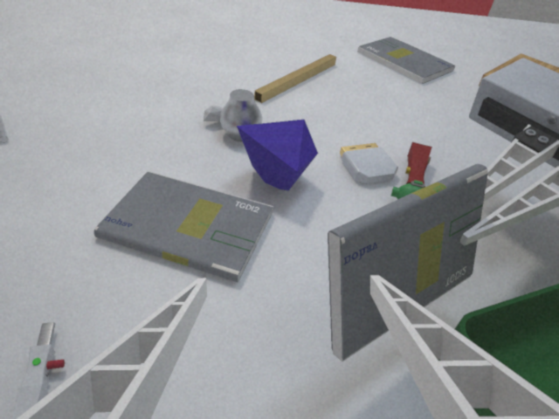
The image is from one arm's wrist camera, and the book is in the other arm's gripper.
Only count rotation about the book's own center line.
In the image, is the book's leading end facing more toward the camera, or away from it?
Toward
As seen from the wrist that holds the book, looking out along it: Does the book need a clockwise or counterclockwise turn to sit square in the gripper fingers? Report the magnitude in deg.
Counterclockwise, 18.7 degrees
